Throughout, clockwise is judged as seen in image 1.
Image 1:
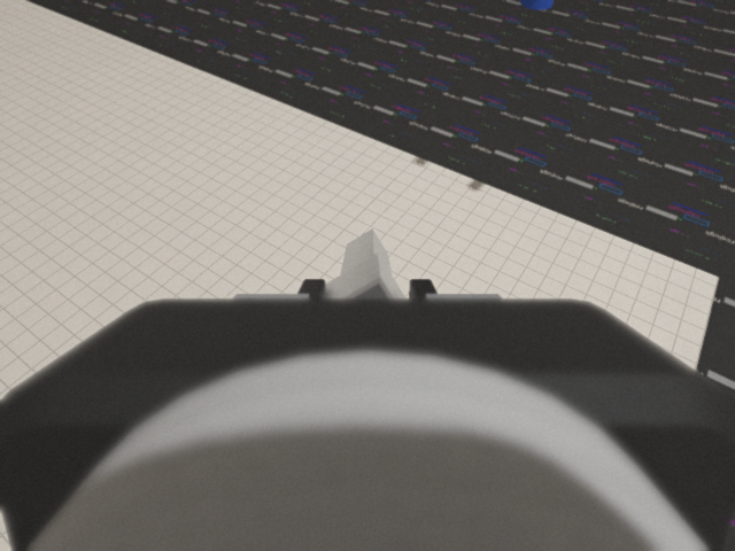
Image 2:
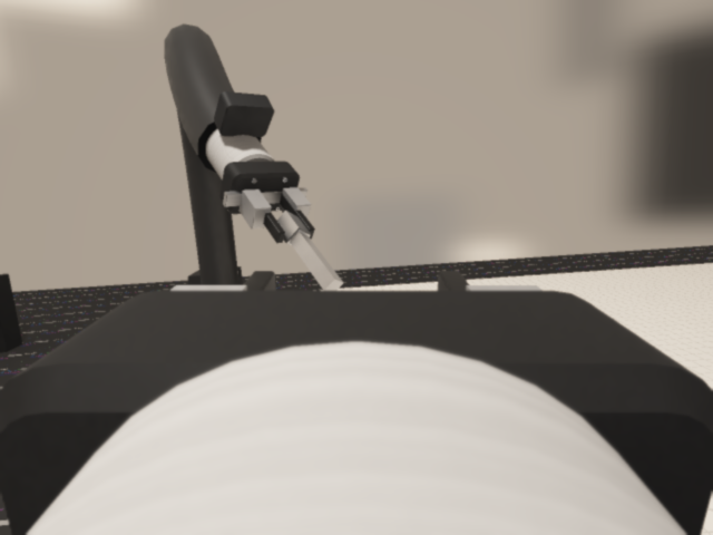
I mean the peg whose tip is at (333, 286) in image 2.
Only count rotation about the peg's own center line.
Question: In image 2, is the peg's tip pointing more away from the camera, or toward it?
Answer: Toward
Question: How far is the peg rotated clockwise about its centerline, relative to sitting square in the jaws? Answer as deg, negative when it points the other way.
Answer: -31.5
